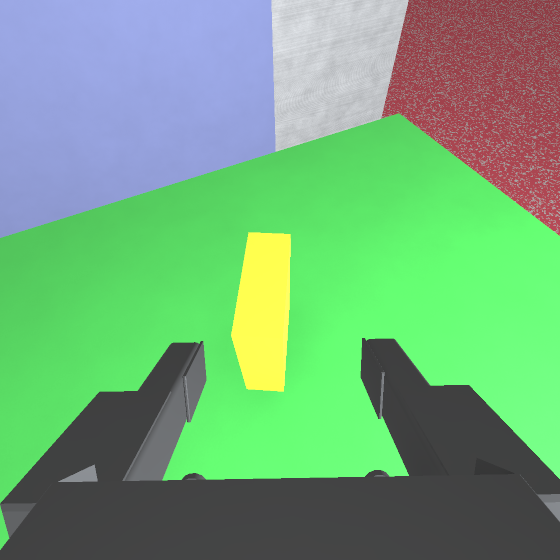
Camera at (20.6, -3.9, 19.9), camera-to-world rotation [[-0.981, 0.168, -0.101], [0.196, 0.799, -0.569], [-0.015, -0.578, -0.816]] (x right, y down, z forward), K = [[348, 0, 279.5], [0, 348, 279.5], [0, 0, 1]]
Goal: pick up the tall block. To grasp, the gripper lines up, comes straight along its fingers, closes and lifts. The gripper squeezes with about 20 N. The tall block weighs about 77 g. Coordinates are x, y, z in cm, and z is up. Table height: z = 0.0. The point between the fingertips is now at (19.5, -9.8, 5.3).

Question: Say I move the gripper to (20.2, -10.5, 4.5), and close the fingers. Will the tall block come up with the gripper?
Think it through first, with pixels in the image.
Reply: Open fingertips: (191, 357) and (338, 354)
Their height above the table: 4.5 cm
Way in: clear.
The fingers overlap it by 1.1 cm from their tips.
Width at the pads: 2.1 cm
Once gripped, the pads press on it head-on.
Weight: about 77 g
Center of mass: (267, 316)
The pads can hold that.
Answer: Yes.

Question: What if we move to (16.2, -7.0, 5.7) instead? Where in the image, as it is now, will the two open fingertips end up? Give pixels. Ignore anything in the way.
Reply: (291, 407) and (465, 404)

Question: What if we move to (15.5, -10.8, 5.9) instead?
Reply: (289, 318) and (440, 315)

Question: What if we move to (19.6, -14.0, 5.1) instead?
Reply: (197, 287) and (330, 285)

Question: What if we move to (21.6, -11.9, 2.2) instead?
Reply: (175, 355) and (302, 352)
